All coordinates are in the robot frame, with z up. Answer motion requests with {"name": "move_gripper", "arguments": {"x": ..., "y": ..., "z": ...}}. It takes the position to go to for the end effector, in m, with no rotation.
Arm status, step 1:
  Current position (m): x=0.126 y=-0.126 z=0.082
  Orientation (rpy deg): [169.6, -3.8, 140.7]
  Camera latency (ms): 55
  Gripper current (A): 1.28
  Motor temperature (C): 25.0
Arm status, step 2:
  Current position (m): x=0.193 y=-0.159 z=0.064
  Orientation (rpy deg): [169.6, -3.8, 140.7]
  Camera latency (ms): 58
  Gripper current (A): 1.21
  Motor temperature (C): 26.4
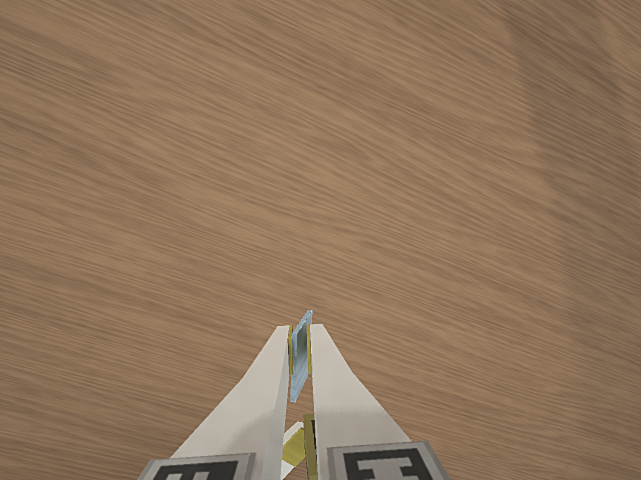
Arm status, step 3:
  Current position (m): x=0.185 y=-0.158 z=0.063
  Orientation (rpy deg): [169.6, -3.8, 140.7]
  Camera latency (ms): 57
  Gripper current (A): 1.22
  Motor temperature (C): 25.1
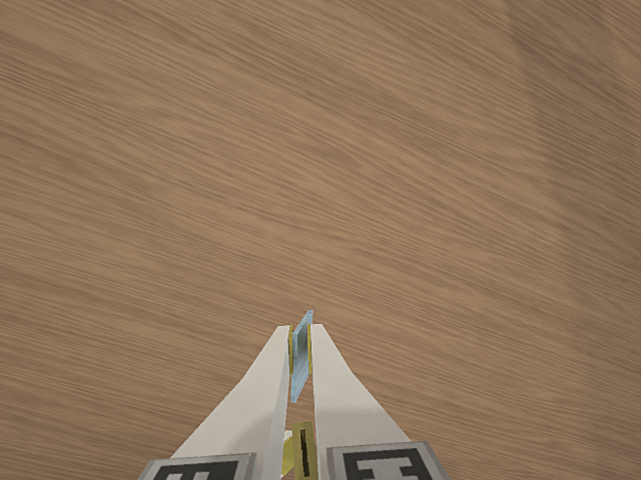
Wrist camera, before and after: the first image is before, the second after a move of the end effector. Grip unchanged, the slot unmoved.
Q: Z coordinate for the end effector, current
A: 0.063
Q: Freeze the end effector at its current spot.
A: {"name": "move_gripper", "arguments": {"x": 0.185, "y": -0.158, "z": 0.063}}
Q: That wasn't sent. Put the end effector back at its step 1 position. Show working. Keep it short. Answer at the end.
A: Now at x=0.185 y=-0.158 z=0.063
Move by x=-0.059 y=0.032 z=0.019
x: 0.185 - 0.059 = 0.126
y: -0.158 + 0.032 = -0.126
z: 0.063 + 0.019 = 0.082
So: {"name": "move_gripper", "arguments": {"x": 0.126, "y": -0.126, "z": 0.082}}
